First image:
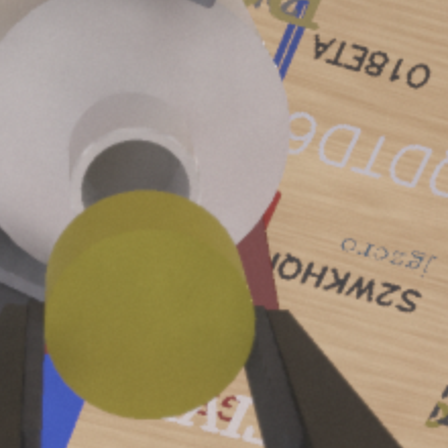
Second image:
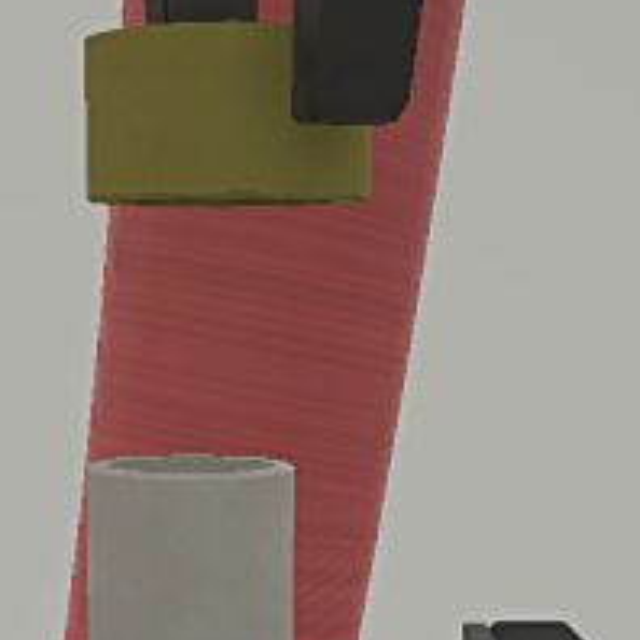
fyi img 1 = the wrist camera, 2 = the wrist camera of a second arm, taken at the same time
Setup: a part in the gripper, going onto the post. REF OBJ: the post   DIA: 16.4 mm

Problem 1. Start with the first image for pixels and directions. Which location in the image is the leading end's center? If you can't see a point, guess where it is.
[143, 281]
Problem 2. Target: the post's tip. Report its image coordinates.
[135, 191]
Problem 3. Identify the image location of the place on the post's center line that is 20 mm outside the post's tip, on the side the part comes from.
[143, 253]
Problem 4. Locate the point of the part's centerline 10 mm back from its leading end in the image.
[148, 319]
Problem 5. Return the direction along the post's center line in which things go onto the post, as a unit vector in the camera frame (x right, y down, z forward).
[0.02, -0.38, 0.93]
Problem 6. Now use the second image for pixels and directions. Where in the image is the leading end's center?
[227, 202]
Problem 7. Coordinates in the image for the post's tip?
[189, 464]
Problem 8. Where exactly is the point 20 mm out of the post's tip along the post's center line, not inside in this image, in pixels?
[189, 202]
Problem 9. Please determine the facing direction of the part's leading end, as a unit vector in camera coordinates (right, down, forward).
[0.00, 0.97, 0.23]
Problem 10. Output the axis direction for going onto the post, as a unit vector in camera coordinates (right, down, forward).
[0.00, 0.97, 0.23]
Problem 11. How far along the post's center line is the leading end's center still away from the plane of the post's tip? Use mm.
20.1 mm
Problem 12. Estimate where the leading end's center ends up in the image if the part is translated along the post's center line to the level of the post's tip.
[227, 462]
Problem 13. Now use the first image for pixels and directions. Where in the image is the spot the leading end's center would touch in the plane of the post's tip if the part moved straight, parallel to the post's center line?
[135, 216]
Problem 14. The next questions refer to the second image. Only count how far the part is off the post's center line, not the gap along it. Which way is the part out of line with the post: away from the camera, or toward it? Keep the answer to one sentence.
It is out of line away from the camera.
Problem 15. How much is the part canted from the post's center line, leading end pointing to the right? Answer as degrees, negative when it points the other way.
0.0
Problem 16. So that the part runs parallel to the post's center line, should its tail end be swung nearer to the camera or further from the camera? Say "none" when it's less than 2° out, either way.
none
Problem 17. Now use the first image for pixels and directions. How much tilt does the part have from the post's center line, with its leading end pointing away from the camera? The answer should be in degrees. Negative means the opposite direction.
0.0
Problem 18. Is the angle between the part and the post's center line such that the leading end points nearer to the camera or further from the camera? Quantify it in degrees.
0.0°
